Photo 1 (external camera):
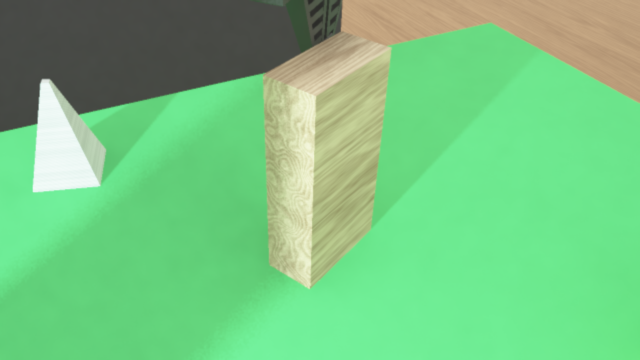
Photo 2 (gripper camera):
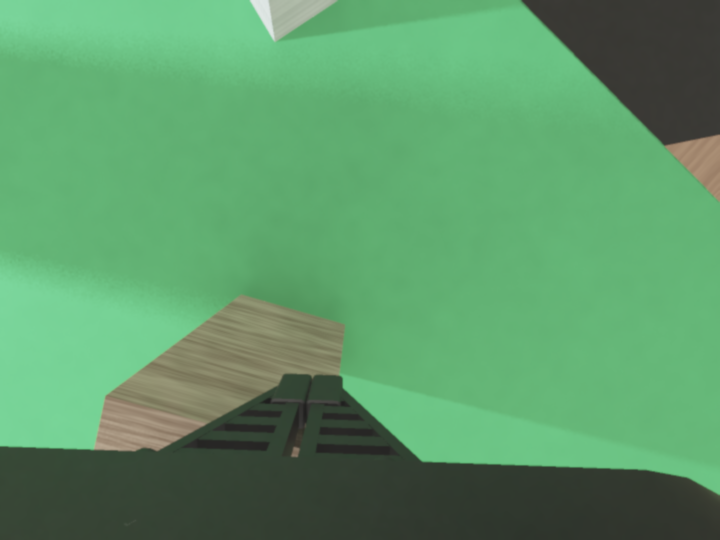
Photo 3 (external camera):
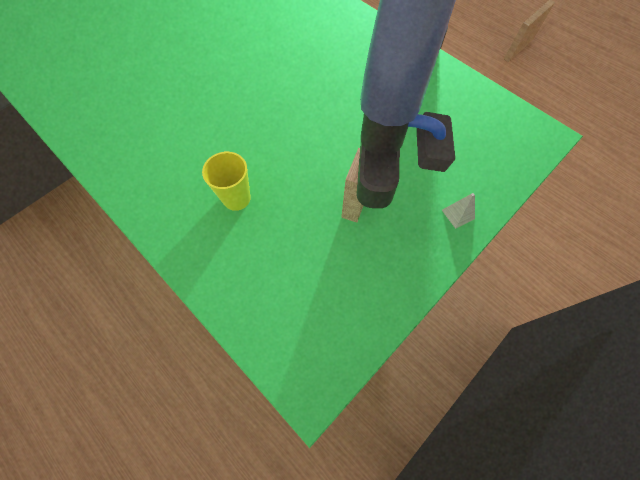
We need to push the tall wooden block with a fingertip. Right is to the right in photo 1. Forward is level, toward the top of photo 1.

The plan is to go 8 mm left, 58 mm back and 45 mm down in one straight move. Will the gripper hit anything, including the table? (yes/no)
yes
